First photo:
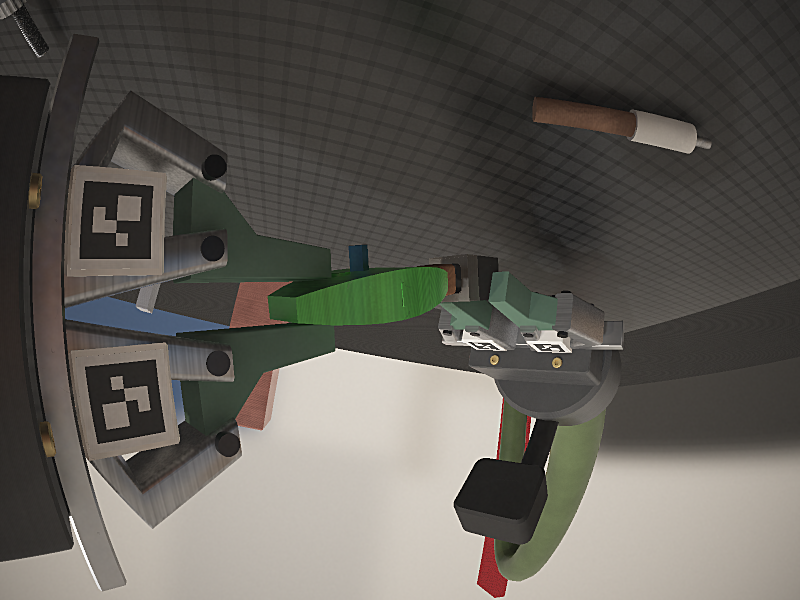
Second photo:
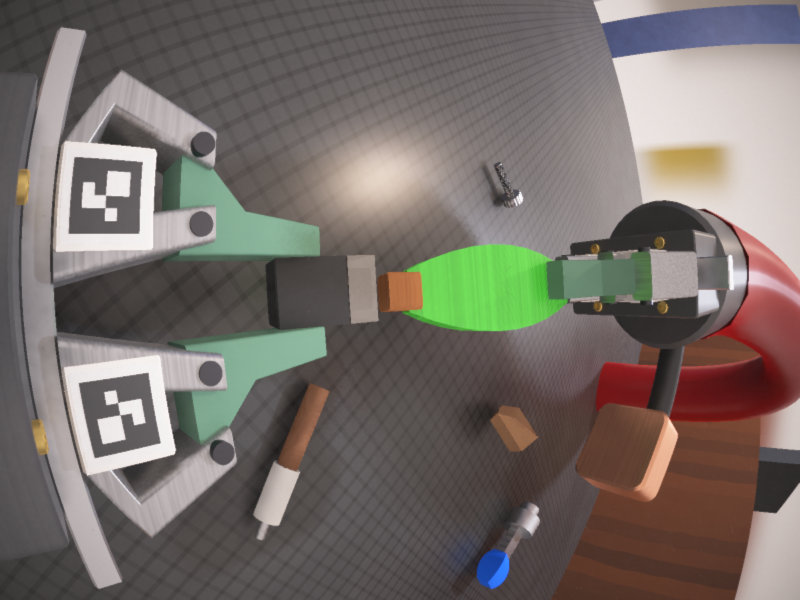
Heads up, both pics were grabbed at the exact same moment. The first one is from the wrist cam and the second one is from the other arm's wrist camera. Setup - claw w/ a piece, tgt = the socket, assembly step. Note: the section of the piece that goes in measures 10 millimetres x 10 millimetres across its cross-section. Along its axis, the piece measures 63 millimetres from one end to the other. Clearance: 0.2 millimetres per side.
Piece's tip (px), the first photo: [443, 278]
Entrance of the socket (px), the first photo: [448, 279]
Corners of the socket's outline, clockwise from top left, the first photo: [435, 265], [460, 262], [462, 293], [437, 294]
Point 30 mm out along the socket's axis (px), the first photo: [390, 278]
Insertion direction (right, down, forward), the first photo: [0.65, -0.04, 0.76]
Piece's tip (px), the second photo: [383, 292]
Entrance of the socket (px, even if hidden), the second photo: [364, 288]
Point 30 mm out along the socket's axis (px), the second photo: [459, 283]
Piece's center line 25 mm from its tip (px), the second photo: [465, 289]
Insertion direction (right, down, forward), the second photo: [-0.89, 0.07, -0.46]
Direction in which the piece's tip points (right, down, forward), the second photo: [-0.93, 0.04, -0.36]
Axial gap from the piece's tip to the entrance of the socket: 5.3 mm
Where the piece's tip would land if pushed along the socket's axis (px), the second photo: [364, 294]
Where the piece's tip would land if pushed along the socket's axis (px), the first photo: [451, 279]
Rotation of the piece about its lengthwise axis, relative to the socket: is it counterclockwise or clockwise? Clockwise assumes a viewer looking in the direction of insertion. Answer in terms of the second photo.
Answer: Clockwise
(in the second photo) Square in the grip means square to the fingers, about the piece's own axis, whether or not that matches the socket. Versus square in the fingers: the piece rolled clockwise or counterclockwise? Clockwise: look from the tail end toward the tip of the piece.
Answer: Clockwise
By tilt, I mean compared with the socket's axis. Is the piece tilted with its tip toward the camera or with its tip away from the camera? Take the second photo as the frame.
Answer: It's tilted 6° with its tip away from the camera.
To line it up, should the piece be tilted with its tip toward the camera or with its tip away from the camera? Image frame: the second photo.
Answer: Tilt it 6° with its tip toward the camera.
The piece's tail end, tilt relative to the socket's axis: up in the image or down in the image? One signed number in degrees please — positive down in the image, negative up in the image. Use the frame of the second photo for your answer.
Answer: +1
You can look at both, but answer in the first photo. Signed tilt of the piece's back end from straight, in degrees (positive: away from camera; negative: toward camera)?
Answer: -2°
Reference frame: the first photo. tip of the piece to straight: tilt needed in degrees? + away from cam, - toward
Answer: -2°
